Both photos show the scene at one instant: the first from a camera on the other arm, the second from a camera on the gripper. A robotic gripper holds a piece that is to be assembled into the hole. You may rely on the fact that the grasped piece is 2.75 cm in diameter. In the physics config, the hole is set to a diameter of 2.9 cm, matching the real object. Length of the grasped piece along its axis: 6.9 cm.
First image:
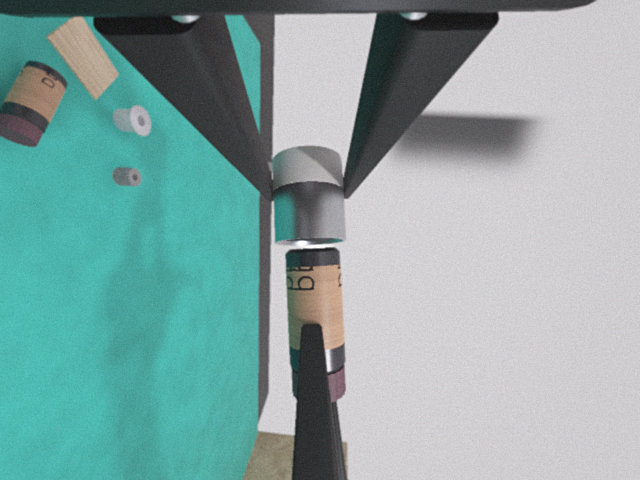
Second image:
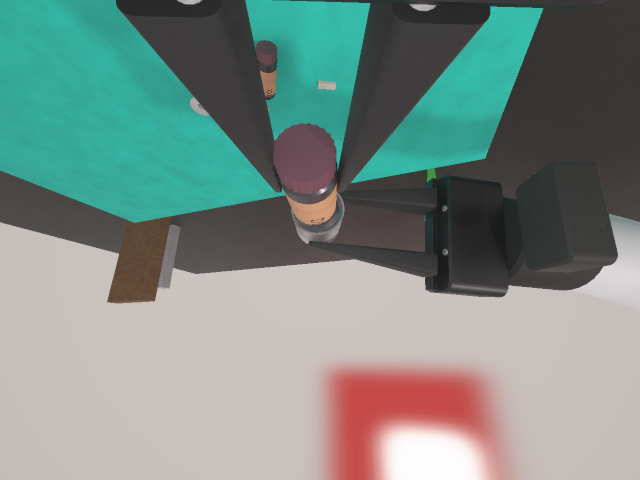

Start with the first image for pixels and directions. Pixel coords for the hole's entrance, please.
[310, 242]
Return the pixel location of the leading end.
[312, 248]
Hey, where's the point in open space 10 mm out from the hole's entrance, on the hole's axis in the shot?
[311, 262]
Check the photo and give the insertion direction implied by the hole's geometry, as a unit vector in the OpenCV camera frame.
[-0.05, -0.99, 0.11]
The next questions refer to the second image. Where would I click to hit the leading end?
[314, 207]
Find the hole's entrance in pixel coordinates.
[317, 208]
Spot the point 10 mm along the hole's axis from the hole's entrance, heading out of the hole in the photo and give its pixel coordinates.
[317, 203]
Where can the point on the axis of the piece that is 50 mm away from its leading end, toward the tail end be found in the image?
[308, 173]
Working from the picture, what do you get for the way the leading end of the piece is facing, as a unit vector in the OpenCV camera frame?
[0.04, 0.21, 0.98]
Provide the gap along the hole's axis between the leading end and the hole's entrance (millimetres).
3.0 mm
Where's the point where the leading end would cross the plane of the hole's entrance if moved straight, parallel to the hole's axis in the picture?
[314, 209]
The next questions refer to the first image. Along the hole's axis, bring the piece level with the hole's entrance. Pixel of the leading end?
[312, 242]
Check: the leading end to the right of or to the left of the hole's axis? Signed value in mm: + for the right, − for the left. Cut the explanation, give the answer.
0.7
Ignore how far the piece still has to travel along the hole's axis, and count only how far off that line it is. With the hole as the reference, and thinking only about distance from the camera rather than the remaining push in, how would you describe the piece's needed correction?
Closer to the camera
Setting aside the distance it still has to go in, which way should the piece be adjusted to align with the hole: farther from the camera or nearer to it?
Nearer
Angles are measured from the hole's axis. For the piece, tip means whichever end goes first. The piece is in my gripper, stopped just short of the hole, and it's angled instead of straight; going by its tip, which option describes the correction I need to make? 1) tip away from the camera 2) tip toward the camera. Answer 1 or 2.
1
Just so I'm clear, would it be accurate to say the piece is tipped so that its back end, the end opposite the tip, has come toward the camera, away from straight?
No
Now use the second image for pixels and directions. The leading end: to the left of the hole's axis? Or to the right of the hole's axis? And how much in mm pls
left, 2.0 mm
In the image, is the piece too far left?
Yes
